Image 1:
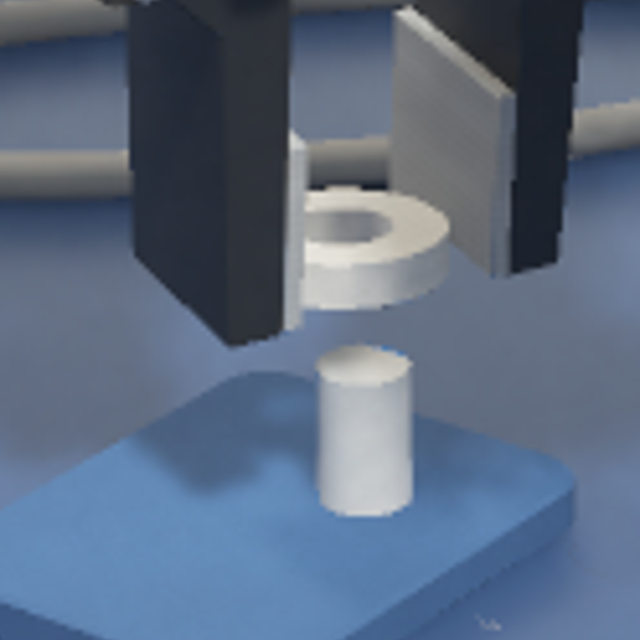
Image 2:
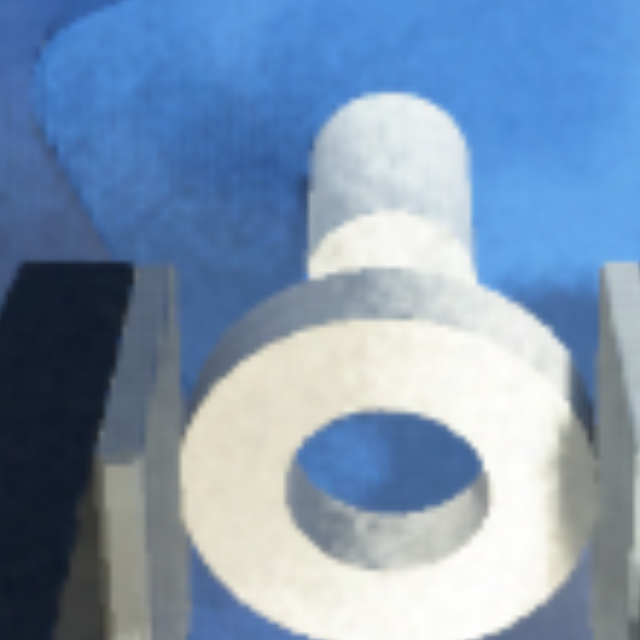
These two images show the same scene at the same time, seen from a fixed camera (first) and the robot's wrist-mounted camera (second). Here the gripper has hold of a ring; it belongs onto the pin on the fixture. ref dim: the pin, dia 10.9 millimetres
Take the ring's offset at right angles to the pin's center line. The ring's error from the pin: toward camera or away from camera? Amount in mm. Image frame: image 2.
Away from camera, 4.7 mm.
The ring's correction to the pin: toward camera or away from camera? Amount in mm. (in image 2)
Toward camera, 4.7 mm.
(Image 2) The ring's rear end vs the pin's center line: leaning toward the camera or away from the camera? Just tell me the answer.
away
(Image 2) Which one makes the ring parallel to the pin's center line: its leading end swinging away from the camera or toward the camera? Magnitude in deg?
3.0° away
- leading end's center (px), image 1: (341, 272)
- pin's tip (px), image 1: (362, 364)
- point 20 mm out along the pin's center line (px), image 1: (359, 206)
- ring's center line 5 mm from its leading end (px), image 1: (340, 231)
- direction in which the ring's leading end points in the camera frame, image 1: [0.01, 0.96, 0.28]
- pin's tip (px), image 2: (390, 287)
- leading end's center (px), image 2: (391, 435)
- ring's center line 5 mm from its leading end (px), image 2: (388, 485)
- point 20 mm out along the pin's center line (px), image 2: (391, 466)
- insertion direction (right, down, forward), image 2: [0.00, -0.51, 0.86]
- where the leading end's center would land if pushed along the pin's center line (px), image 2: (390, 349)
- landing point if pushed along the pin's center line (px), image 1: (342, 349)
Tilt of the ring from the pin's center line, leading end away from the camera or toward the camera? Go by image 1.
toward
